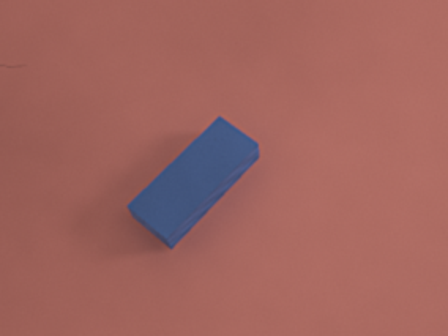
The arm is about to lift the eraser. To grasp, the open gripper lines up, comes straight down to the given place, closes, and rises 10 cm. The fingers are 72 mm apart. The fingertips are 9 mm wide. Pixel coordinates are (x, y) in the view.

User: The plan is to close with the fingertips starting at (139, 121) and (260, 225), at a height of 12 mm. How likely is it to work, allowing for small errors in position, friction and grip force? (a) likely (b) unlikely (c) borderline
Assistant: c
